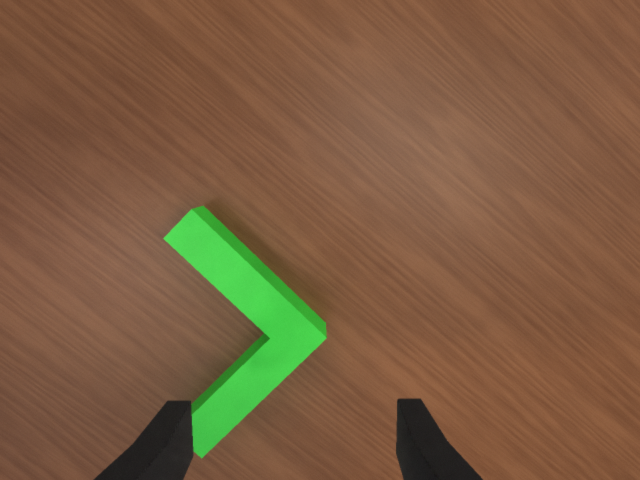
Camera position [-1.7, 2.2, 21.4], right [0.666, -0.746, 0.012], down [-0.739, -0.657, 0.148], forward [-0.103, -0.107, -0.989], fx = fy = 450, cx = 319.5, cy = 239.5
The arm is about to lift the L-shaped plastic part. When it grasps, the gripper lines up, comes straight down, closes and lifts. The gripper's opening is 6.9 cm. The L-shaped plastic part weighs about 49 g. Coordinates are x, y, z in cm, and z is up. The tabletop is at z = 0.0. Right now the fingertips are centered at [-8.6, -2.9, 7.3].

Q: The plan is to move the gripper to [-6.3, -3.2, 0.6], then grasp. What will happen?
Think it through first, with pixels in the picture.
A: Open fingertips: [264, 320] and [408, 319]
Their height above the table: 0.6 cm
Way in: a finger hits the L-shaped plastic part at [255, 352].
Answer: A finger hits the L-shaped plastic part on the way in.
